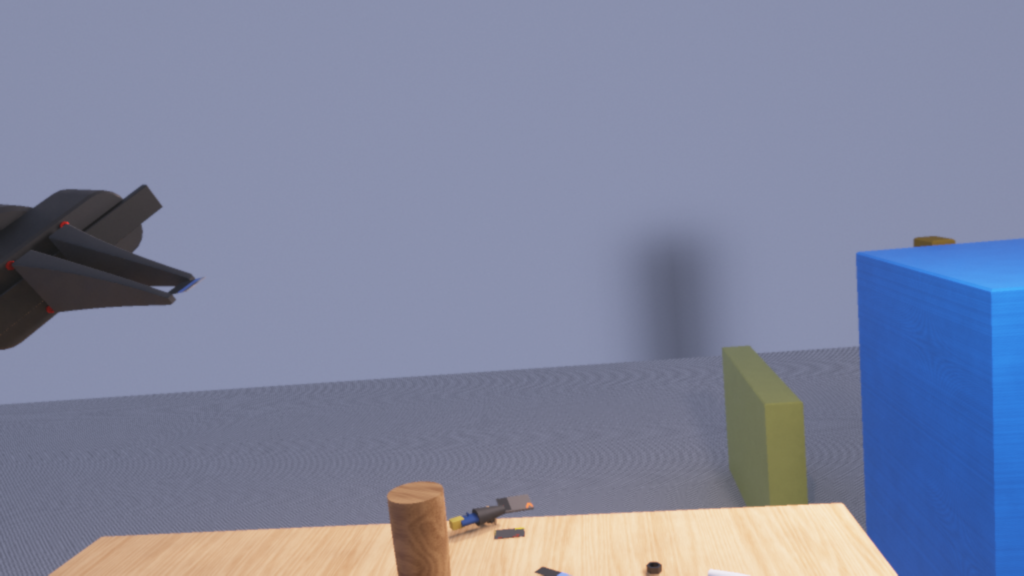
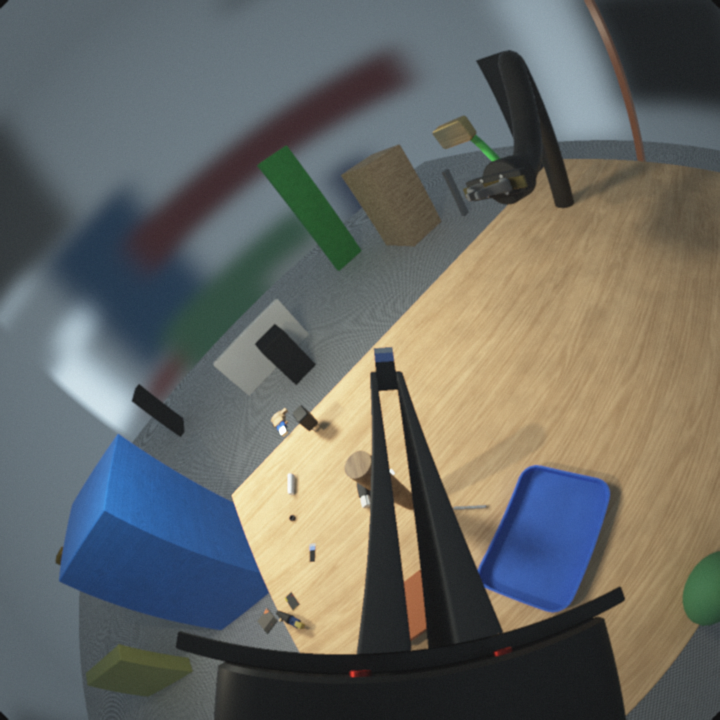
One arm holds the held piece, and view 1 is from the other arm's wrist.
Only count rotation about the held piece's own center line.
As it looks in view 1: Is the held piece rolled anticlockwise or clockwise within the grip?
clockwise
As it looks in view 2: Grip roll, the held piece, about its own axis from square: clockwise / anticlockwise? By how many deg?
4.9 deg anticlockwise
